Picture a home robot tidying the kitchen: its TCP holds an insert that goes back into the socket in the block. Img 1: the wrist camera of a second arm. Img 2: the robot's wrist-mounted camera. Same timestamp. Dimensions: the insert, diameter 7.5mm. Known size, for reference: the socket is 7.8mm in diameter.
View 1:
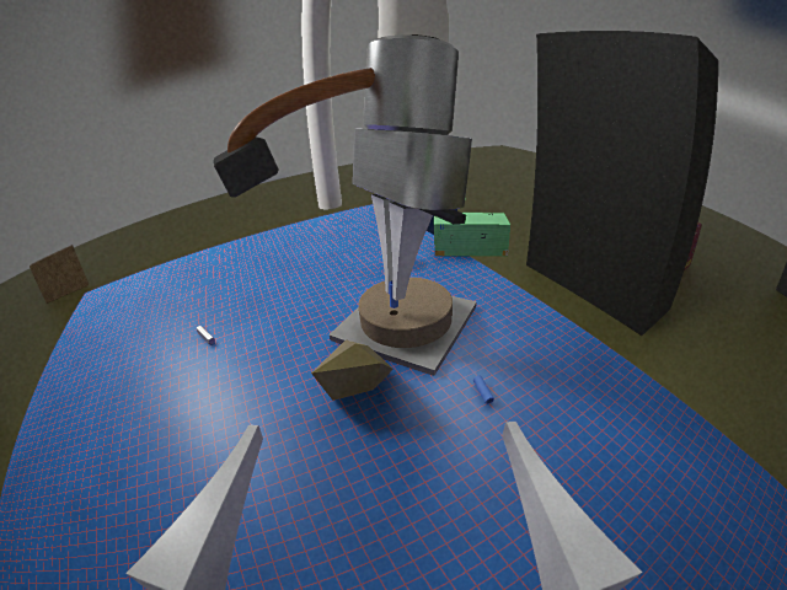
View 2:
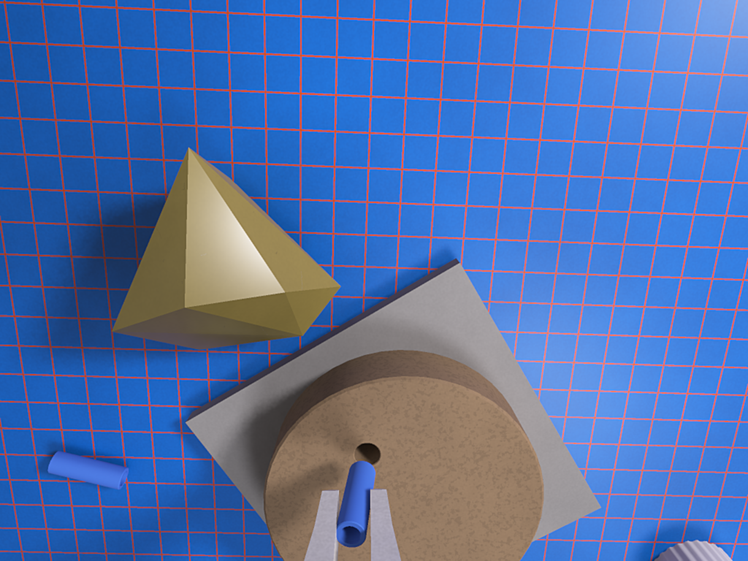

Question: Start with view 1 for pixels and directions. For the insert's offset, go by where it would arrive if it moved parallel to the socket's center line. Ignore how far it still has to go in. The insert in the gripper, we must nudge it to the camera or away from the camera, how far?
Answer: Away from the camera, 1.2 mm.

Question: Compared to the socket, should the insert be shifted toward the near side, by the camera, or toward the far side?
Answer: Toward the far side, 1.2 mm.

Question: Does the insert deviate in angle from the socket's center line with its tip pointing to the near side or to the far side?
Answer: far side
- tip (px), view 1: [394, 305]
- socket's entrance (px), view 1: [393, 312]
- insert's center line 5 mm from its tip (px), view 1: [394, 300]
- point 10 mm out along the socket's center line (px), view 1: [393, 303]
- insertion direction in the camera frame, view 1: [0.07, 0.84, 0.54]
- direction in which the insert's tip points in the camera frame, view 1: [0.02, 0.79, 0.62]
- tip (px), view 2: [362, 472]
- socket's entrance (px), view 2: [367, 454]
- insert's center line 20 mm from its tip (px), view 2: [352, 523]
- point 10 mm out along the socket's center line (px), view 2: [367, 475]
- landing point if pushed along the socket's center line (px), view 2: [362, 455]
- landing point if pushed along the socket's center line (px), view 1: [394, 313]
